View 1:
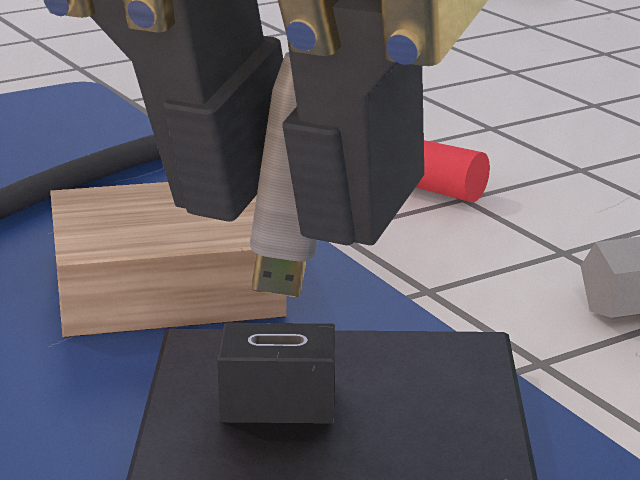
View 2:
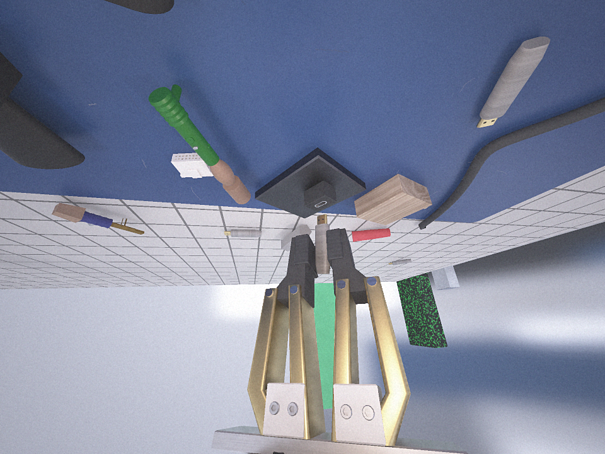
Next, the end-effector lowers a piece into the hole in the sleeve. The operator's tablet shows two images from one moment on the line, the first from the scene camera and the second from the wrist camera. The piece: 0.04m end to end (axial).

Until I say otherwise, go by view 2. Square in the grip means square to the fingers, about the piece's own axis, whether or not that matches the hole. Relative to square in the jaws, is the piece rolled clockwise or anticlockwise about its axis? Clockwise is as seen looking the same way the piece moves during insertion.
anticlockwise
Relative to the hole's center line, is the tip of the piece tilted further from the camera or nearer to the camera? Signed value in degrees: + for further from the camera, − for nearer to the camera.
-9
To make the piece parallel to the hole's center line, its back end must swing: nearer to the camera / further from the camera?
nearer
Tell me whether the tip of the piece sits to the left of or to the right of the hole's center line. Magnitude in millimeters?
0.2 mm right
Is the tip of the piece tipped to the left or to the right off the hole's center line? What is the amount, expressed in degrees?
4° right
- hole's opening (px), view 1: (277, 340)
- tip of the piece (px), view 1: (275, 291)
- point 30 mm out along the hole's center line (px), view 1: (275, 172)
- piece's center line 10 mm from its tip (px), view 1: (284, 235)
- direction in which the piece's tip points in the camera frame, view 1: [-0.15, 0.93, 0.33]
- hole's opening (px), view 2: (320, 204)
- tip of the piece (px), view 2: (322, 215)
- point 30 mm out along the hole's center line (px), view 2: (324, 244)
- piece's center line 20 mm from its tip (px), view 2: (322, 244)
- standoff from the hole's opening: 8.9 mm
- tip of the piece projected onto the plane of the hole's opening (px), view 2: (320, 204)
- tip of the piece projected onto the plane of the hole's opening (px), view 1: (276, 339)
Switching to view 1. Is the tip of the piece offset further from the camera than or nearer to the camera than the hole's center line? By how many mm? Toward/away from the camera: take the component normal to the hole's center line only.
0.1 mm further
